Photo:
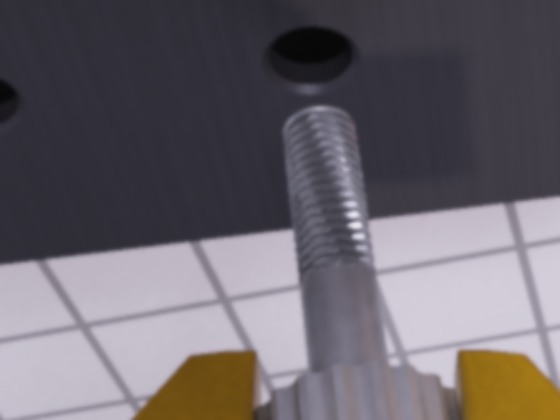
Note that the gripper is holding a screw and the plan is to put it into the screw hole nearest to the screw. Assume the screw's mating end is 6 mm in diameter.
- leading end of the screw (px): (318, 127)
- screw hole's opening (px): (311, 61)
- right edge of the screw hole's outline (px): (353, 58)
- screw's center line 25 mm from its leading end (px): (353, 405)
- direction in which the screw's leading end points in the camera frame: [-0.09, -0.68, 0.73]
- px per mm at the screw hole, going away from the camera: 8.1
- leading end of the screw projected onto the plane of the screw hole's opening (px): (315, 66)
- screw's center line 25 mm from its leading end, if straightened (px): (333, 404)
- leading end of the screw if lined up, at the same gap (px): (314, 121)
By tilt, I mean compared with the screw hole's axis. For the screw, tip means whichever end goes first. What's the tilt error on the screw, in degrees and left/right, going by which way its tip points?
3° left
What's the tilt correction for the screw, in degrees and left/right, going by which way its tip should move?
3° right
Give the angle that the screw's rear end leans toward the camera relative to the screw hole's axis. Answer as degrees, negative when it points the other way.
-1
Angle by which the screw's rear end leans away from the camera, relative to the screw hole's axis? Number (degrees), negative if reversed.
+1
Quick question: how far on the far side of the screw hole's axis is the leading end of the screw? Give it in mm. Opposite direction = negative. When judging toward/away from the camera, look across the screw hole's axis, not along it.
+0.7
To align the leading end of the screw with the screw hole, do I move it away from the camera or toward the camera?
toward
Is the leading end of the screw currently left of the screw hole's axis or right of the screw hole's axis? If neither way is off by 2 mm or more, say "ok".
ok
